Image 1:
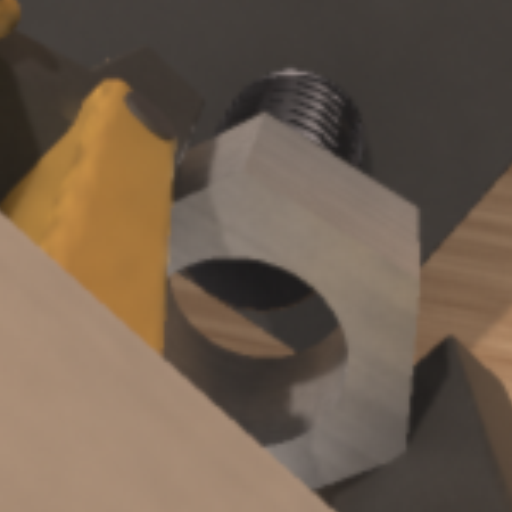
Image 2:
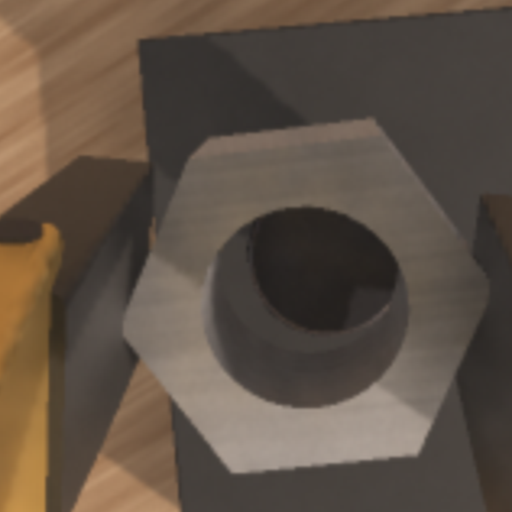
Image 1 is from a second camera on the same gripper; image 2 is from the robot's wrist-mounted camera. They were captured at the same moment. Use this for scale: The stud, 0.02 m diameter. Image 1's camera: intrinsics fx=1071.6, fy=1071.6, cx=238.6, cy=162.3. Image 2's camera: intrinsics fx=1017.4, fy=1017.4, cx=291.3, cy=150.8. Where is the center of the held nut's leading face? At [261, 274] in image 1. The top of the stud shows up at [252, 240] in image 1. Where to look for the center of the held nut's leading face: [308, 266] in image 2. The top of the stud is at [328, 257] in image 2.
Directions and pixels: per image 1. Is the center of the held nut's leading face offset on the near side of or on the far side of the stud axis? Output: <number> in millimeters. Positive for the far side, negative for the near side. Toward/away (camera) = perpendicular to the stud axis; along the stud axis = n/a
0.5
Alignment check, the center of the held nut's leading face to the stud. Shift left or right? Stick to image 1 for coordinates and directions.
Left
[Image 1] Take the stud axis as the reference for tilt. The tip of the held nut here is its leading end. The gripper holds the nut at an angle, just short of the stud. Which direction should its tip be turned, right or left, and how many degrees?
Right, 2 degrees
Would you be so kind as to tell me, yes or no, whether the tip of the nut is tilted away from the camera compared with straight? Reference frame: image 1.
Yes
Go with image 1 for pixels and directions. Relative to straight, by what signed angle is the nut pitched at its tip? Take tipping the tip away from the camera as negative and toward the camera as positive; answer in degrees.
-4°
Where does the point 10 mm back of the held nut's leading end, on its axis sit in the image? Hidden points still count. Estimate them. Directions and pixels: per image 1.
[248, 319]
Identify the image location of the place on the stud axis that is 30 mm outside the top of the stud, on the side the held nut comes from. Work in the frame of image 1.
[188, 398]
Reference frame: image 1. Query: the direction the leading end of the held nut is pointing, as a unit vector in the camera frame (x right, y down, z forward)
[0.14, -0.35, 0.93]
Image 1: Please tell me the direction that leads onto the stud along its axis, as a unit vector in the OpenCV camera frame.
[0.20, -0.40, 0.90]
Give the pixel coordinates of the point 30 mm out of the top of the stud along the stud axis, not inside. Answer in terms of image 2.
[330, 308]
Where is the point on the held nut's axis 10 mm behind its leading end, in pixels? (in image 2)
[306, 289]
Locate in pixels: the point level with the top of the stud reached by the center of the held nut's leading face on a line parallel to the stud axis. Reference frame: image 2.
[309, 259]
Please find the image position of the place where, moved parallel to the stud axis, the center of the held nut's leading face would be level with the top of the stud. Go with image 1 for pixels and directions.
[269, 251]
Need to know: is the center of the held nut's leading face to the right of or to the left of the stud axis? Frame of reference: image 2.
Left
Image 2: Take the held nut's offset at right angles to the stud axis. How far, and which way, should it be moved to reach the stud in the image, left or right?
2.3 mm right
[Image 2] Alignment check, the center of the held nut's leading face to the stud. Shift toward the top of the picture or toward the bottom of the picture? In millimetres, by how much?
Up, 0.3 mm
